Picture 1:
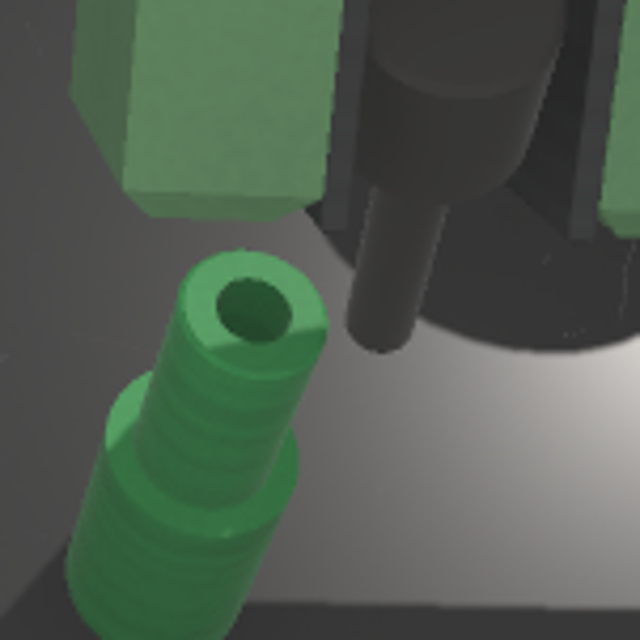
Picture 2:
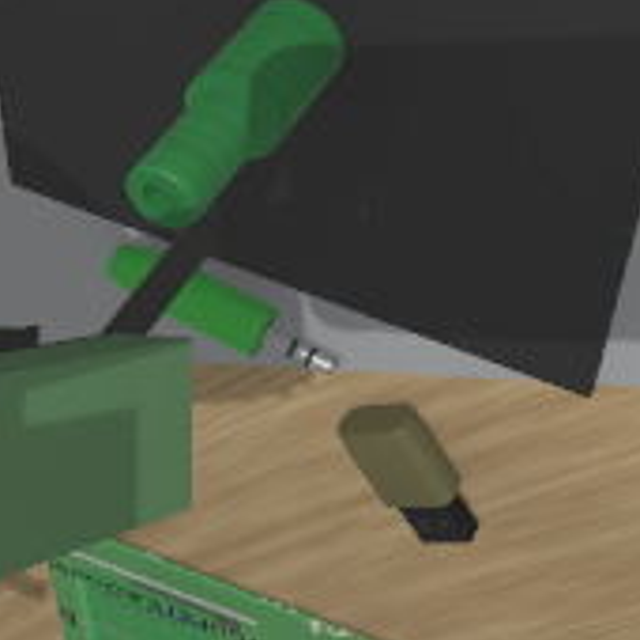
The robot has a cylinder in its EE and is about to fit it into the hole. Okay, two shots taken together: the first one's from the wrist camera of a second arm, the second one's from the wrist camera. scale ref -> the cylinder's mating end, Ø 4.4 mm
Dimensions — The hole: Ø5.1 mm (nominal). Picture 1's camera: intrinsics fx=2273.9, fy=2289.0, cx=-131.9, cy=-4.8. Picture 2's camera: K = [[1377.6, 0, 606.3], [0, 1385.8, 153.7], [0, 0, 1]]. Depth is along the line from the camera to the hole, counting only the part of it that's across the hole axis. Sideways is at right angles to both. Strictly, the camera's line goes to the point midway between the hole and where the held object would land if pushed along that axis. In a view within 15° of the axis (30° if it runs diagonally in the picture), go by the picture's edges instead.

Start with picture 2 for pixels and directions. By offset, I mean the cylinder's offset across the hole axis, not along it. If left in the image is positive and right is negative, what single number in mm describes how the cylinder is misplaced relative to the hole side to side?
-7 mm
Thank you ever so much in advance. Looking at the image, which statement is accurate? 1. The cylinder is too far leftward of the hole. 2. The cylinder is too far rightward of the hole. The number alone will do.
2
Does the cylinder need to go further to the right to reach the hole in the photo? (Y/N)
N
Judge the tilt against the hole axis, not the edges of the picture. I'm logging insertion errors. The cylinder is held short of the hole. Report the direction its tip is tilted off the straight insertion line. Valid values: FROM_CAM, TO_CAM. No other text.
TO_CAM
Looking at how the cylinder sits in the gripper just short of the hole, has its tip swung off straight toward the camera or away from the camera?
Its tip has swung 13° toward the camera.
